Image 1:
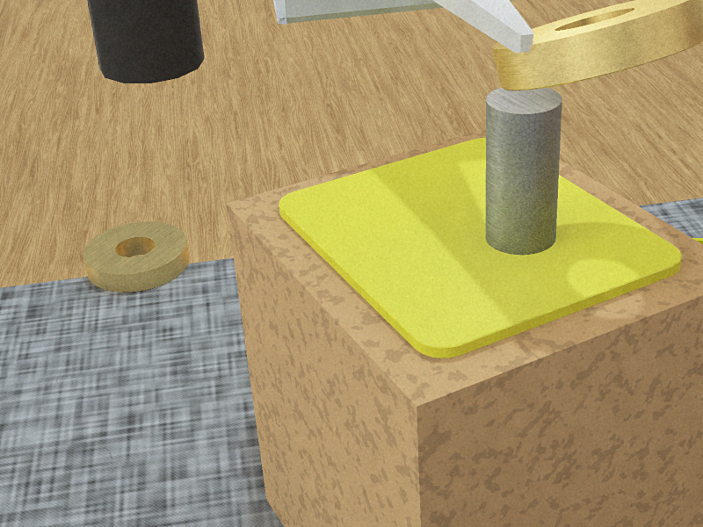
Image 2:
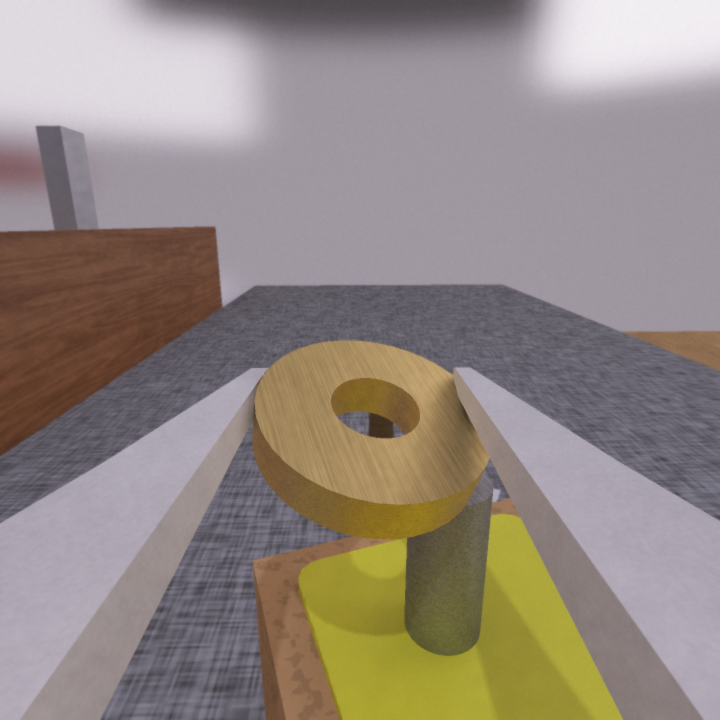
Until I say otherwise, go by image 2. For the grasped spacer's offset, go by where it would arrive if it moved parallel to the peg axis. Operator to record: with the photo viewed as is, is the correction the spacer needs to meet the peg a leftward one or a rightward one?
Rightward

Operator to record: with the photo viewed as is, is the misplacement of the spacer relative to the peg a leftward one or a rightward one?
Leftward

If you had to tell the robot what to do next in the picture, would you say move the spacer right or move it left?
I'd say move it right.

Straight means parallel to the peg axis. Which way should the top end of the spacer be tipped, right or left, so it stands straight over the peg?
It should be tipped left.

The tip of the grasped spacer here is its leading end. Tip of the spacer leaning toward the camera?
No
